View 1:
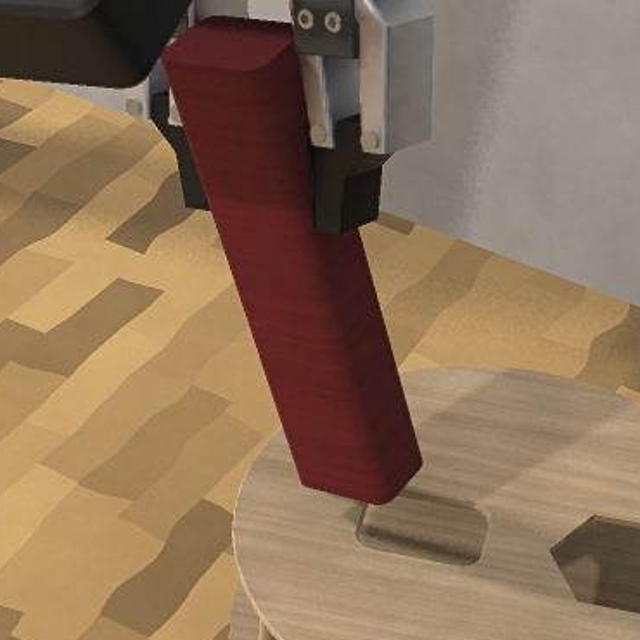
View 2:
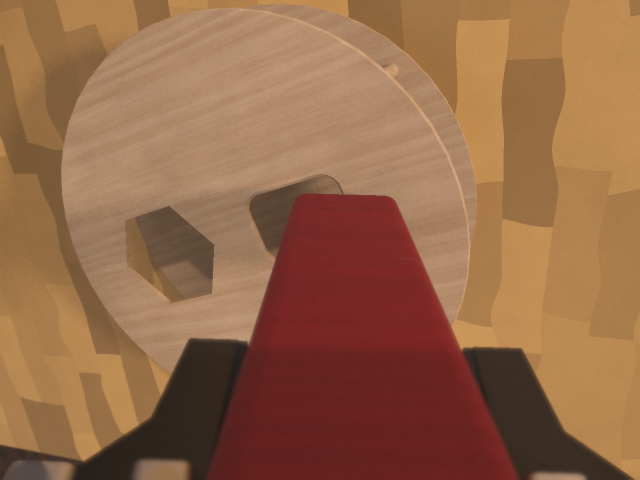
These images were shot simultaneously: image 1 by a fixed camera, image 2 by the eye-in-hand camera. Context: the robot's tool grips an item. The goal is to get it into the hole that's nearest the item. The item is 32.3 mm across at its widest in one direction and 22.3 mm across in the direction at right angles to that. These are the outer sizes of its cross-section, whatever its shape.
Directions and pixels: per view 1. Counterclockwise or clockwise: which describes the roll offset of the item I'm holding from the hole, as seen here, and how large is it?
Clockwise, 22°.
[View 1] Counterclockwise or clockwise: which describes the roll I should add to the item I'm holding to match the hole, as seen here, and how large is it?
Counterclockwise, 22°.
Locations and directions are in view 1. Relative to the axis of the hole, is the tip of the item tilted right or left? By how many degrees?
17 degrees right
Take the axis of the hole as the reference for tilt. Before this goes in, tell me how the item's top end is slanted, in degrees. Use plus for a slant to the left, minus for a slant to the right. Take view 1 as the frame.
+17°
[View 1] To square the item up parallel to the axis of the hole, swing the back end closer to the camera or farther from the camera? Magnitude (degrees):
1 degree closer
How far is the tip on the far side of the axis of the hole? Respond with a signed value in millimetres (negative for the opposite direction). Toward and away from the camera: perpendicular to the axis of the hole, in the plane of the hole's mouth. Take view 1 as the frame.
5.3
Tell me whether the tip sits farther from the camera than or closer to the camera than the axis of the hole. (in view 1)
Farther
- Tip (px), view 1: (361, 471)
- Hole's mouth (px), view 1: (424, 526)
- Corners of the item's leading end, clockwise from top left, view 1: (338, 437), (428, 458), (386, 507), (294, 484)
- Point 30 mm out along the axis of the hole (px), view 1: (433, 446)
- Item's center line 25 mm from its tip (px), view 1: (340, 402)
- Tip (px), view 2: (344, 229)
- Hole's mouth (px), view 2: (299, 221)
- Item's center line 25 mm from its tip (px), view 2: (345, 256)
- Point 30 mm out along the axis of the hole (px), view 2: (266, 258)
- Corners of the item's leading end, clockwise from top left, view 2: (292, 192), (399, 195), (394, 265), (292, 262)
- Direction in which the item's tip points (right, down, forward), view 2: [0.02, -0.32, 0.95]
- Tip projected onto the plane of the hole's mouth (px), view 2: (355, 214)
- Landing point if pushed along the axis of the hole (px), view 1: (358, 506)
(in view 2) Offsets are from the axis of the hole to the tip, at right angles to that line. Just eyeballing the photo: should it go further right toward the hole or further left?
It should go further left.
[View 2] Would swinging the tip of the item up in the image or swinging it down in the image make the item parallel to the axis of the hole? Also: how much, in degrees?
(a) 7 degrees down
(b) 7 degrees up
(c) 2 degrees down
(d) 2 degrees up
b
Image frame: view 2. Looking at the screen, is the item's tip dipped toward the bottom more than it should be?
Yes
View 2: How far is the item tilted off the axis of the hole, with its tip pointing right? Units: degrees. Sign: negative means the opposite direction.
-16
